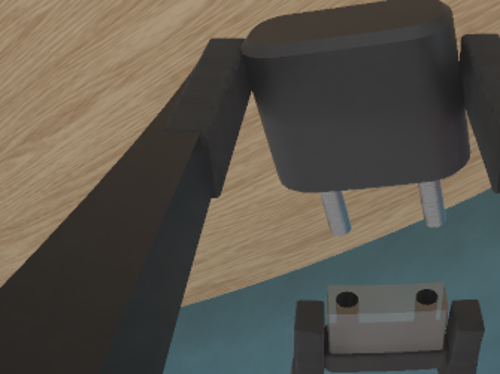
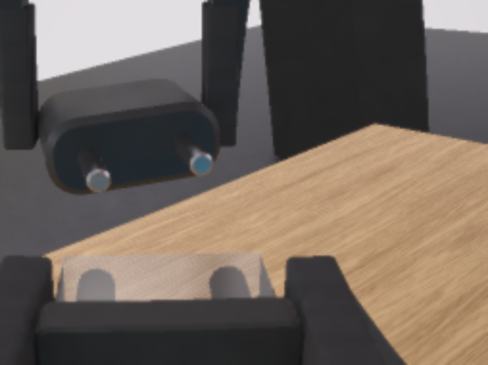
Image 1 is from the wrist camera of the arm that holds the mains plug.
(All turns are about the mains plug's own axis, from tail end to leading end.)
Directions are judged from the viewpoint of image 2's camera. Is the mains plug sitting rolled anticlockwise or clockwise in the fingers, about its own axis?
anticlockwise

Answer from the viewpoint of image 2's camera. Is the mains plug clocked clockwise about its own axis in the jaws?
no

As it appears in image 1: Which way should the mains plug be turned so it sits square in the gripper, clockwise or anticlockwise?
anticlockwise

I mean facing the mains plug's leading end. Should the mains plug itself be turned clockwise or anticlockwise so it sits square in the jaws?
clockwise
